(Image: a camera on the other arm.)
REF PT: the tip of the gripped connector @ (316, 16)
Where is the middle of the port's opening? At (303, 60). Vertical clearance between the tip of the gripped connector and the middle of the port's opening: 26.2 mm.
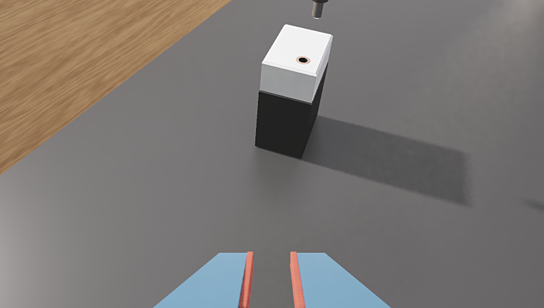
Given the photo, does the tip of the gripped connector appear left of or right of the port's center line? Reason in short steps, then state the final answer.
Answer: Lower end at (316, 16), port at (303, 60)
Gap along the axis ≈ 26.2 mm
Pushed straight in, it lands at (309, 56)
Its miss has a component of 5.8 px right
Scale that way ≈ 1.62 px/mm
Offset = 5.8 / 1.62 = 3.6 mm
=> Right
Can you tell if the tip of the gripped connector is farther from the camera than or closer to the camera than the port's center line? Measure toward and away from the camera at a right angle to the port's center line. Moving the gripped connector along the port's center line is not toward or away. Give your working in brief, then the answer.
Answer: Lower end at (316, 16), port at (303, 60)
Gap along the axis ≈ 26.2 mm
Pushed straight in, it lands at (309, 56)
Its miss has a component of 4.8 px farther from the camera
Scale that way ≈ 0.88 px/mm
Offset = 4.8 / 0.88 = 5.5 mm
=> Farther
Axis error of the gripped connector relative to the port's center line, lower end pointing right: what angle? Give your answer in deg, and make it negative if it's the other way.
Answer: 0
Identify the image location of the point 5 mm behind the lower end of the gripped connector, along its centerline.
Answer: (317, 8)
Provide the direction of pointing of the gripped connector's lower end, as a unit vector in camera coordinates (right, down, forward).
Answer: [-0.08, 0.67, 0.74]
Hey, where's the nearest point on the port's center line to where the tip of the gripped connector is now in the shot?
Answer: (309, 20)
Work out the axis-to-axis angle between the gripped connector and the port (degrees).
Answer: 2°
